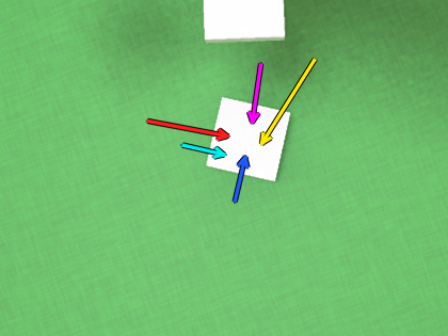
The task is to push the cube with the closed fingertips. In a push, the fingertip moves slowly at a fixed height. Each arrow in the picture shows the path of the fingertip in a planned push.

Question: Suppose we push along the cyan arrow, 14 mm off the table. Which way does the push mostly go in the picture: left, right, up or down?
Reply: right

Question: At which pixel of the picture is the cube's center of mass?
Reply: (248, 141)

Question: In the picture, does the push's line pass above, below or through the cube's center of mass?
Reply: Below it

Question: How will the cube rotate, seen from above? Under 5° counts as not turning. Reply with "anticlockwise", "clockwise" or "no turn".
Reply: anticlockwise
